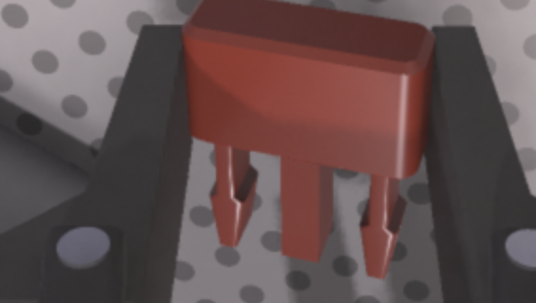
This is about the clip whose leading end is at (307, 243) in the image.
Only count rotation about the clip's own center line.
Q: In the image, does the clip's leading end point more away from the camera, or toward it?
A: Away

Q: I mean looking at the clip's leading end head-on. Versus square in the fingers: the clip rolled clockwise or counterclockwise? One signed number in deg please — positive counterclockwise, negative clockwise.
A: 16

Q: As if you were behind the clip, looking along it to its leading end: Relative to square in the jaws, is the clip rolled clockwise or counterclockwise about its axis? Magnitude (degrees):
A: Clockwise, 16°

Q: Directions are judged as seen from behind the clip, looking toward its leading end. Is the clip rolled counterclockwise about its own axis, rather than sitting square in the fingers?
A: No

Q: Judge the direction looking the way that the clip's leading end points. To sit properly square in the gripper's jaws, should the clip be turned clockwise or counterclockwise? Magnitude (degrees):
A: Counterclockwise, 16°
